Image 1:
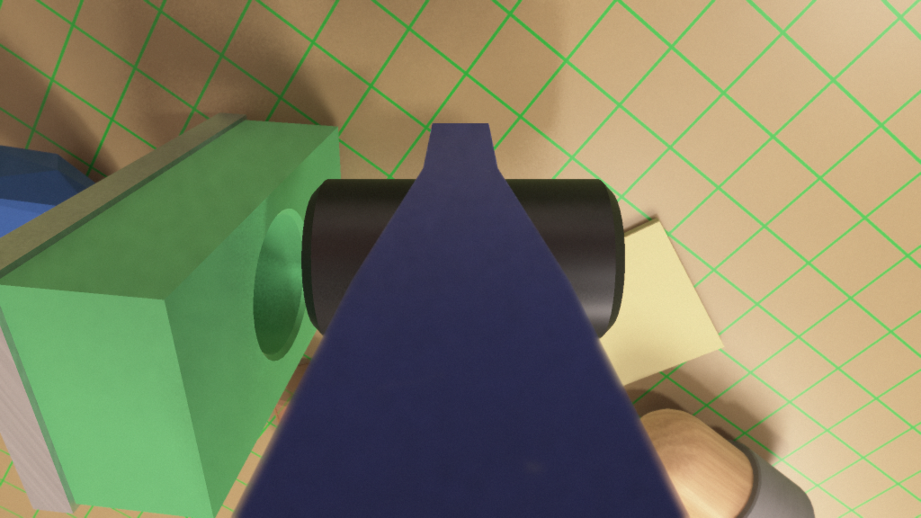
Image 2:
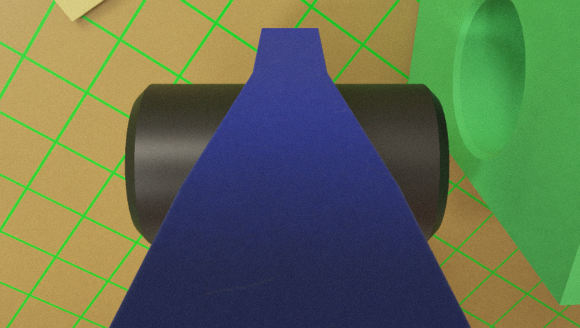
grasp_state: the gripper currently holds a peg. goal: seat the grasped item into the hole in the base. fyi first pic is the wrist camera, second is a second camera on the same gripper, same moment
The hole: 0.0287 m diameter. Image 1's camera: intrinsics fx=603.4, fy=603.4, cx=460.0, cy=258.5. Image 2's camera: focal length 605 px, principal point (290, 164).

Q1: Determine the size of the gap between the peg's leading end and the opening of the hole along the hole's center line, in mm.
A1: 11.3 mm

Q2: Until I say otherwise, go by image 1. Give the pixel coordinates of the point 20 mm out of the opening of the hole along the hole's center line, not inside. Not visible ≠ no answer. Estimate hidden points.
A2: (382, 293)

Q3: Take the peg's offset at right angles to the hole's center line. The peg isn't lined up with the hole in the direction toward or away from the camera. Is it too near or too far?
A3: Too near

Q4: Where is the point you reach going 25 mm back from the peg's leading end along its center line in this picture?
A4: (461, 259)

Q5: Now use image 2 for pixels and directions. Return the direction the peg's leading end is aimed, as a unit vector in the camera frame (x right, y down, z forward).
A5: [1.00, 0.00, 0.00]

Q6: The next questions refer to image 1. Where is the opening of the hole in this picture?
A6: (285, 284)

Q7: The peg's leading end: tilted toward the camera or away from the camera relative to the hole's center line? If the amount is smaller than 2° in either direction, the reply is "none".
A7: toward

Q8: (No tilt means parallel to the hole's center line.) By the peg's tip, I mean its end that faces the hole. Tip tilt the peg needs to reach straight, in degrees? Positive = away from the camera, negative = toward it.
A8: +4°

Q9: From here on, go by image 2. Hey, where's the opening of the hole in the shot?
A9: (484, 75)

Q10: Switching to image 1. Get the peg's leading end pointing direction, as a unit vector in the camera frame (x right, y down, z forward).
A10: [-1.00, 0.00, 0.00]

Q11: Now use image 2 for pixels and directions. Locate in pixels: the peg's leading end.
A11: (431, 164)

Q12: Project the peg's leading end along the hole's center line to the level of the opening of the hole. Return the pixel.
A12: (493, 163)

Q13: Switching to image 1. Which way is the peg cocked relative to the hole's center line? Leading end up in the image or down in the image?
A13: down

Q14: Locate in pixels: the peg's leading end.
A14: (319, 259)

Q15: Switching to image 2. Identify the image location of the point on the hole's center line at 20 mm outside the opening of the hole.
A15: (377, 75)

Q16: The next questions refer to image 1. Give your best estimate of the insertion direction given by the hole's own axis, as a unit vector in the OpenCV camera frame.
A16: [-0.99, -0.08, 0.07]

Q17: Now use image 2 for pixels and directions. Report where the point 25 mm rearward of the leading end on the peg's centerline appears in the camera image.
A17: (289, 164)

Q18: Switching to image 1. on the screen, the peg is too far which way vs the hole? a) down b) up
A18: b

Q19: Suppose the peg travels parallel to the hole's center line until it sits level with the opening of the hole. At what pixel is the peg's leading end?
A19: (257, 253)

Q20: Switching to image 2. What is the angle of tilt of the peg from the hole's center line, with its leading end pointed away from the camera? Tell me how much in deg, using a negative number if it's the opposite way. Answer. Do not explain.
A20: -6

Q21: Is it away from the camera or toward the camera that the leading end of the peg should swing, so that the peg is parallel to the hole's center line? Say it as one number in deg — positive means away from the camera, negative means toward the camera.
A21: 6
